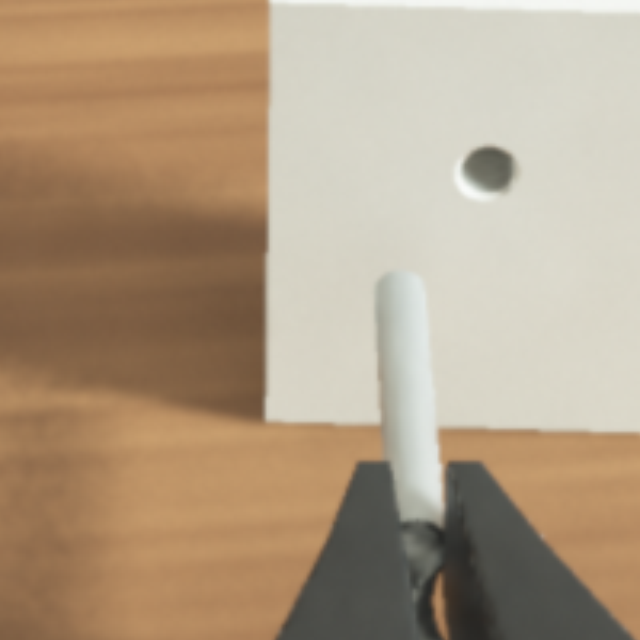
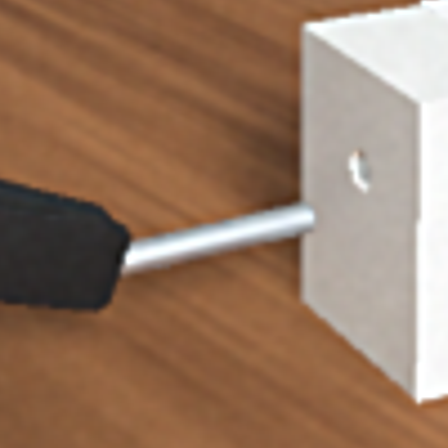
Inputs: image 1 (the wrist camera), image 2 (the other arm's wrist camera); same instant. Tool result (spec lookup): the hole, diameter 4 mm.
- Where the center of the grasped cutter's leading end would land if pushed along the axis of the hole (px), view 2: (337, 211)
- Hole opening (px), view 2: (361, 170)
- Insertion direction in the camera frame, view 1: [0.04, -0.66, 0.75]
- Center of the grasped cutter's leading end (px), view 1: (398, 287)
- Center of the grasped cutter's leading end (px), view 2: (310, 216)
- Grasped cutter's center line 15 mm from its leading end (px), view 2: (197, 242)
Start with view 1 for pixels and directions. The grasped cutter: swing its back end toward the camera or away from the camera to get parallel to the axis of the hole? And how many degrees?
Toward, 1°
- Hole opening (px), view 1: (487, 173)
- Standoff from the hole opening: 3.8 mm
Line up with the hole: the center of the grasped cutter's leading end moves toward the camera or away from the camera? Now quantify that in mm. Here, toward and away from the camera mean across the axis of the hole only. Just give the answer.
Toward, 7.1 mm
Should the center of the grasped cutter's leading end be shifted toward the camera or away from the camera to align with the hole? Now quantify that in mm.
Toward, 7.1 mm
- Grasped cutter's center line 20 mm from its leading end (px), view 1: (411, 470)
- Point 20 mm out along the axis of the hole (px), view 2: (205, 199)
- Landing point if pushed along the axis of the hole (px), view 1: (398, 257)
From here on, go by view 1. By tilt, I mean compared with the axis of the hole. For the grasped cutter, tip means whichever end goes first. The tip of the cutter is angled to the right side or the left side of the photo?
It is angled to the left side.
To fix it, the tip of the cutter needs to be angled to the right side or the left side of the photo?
It needs to be angled to the right side.
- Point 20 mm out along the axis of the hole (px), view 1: (498, 344)
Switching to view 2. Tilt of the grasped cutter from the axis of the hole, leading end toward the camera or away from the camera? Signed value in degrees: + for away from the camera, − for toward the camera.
2
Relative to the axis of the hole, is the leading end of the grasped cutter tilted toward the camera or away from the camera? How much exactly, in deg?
Away, 2°
